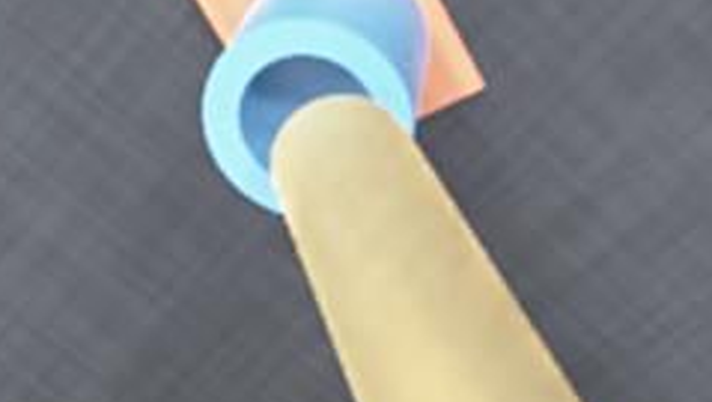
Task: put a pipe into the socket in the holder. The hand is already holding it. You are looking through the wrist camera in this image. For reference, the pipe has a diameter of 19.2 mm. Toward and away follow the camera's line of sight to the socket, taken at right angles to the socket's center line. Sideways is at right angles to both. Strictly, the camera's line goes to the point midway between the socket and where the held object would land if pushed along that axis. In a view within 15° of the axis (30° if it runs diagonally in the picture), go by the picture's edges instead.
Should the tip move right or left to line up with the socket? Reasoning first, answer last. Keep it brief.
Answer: Tip at [343, 164], socket at [308, 122]
Gap along the axis ≈ 10.6 mm
Pushed straight in, it lands at [351, 136]
Its miss has a component of 45.4 px right
Scale that way ≈ 7.36 px/mm
Offset = 45.4 / 7.36 = 6.2 mm
Answer: left
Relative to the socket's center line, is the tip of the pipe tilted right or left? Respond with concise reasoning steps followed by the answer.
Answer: Tip at [343, 164]
50 mm back along its center line: [428, 332]
If it were straight, that would be at [290, 337]
The difference has a component of 128.1 px right
At about 9.63 px/mm, that's 128.1 / 9.63 = 13.3 mm
Its tail end leans asin(13.3 / 50) = 15° that way, so its tip points left
Answer: left
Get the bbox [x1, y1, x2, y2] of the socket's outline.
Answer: [237, 53, 378, 188]
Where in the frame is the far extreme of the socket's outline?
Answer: [287, 183]
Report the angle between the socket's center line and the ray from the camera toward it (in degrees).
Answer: 21
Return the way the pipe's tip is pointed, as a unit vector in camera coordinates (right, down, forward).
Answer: [-0.32, -0.48, 0.81]
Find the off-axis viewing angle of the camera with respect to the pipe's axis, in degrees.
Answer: 23
